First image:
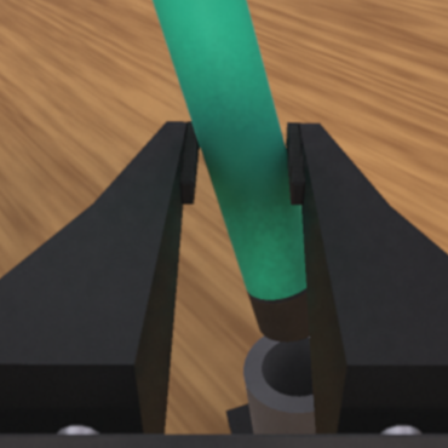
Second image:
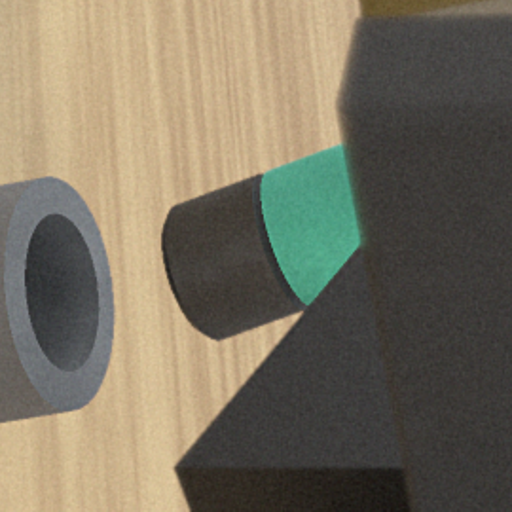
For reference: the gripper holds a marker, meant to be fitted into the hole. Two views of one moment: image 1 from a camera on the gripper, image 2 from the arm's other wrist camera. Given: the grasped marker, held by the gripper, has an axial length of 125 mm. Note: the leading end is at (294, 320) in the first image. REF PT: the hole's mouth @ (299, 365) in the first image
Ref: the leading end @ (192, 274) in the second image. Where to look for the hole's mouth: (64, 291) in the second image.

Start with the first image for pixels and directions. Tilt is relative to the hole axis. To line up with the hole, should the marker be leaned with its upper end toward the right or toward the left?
Its upper end should be leaned toward the right.

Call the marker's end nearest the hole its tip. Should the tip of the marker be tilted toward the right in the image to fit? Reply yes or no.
no

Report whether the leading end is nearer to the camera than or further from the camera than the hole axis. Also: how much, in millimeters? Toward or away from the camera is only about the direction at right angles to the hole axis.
0.8 mm nearer

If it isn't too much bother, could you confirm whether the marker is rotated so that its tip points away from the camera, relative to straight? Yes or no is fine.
No

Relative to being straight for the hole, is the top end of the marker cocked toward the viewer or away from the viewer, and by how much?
Away from the viewer, 6°
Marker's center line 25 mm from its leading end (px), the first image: (267, 227)
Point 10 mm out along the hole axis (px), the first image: (296, 335)
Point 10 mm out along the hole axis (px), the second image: (146, 277)
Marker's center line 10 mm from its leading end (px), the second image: (272, 245)
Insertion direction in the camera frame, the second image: [-0.98, 0.18, 0.07]
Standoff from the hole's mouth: 15.6 mm
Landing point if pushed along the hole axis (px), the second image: (62, 297)
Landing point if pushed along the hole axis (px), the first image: (299, 368)
